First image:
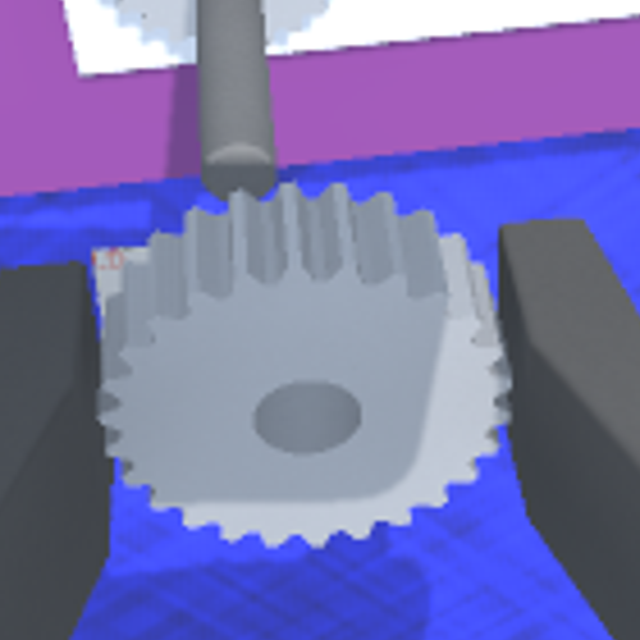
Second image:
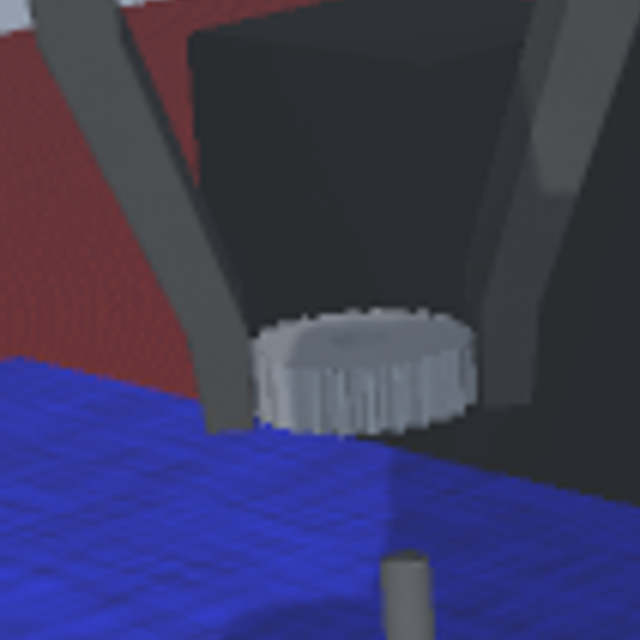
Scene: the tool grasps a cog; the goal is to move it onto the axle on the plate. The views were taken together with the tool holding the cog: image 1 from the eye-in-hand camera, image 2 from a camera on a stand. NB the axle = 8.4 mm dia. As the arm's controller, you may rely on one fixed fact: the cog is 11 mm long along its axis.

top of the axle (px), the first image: (239, 177)
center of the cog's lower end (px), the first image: (299, 334)
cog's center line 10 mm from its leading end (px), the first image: (306, 411)
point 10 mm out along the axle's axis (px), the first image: (243, 238)
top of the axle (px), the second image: (404, 557)
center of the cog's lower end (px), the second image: (364, 402)
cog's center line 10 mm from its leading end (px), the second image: (360, 344)
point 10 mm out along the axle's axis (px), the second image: (400, 500)
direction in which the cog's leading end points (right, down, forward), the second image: [0.06, 0.96, 0.28]
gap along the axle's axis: 28.7 mm
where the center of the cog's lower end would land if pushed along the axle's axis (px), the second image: (376, 567)
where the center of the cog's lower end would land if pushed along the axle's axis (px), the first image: (283, 147)
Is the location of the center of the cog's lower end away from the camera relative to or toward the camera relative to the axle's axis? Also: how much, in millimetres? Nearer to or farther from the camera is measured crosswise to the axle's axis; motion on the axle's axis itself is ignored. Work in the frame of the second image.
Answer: toward, 4.0 mm
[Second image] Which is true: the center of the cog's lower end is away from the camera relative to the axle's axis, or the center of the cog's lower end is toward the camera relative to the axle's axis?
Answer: toward
